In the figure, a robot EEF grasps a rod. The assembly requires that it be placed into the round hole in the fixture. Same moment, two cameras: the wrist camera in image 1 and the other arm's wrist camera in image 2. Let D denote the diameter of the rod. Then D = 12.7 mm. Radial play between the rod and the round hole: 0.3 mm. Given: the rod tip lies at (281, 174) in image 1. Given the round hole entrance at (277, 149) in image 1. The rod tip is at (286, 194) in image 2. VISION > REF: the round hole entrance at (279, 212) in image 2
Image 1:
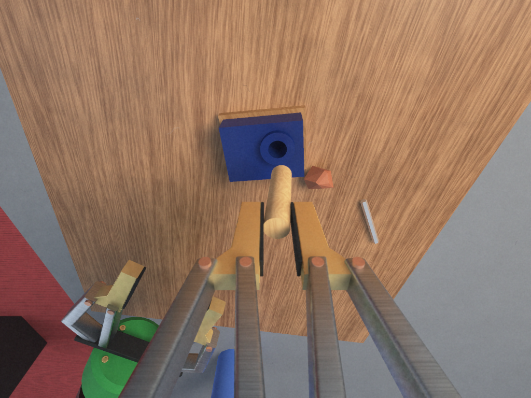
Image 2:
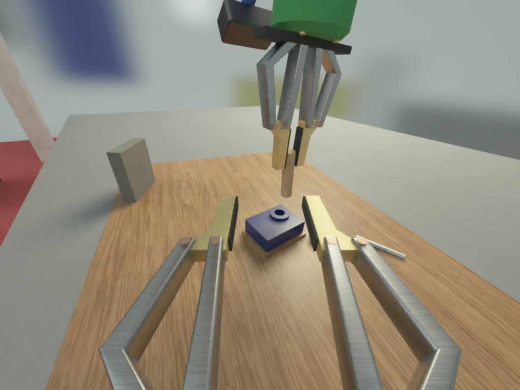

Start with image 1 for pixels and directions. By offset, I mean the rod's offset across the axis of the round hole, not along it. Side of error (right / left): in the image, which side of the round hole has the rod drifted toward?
Right
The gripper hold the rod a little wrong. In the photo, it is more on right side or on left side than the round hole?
Right side
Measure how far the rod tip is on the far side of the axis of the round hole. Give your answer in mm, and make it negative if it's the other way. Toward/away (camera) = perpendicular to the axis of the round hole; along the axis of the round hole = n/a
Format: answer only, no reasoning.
4.6
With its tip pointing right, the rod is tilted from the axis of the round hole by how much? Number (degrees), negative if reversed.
3
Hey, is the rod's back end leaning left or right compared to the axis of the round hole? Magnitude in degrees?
3 degrees left
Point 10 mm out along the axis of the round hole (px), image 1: (277, 155)
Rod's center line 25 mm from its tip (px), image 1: (279, 196)
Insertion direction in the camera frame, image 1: [0.04, -0.56, 0.83]
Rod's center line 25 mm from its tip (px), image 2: (287, 175)
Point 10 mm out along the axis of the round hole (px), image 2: (280, 205)
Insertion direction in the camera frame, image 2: [-0.05, 0.85, 0.52]
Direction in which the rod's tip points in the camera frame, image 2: [0.00, 0.84, 0.54]
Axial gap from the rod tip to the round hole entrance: 27.6 mm
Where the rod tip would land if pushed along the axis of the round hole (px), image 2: (283, 213)
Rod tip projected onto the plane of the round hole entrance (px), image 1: (281, 155)
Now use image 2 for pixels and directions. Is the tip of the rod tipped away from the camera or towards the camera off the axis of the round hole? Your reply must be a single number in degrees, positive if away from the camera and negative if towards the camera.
2
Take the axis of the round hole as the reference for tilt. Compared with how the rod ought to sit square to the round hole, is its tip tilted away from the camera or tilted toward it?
Away from the camera
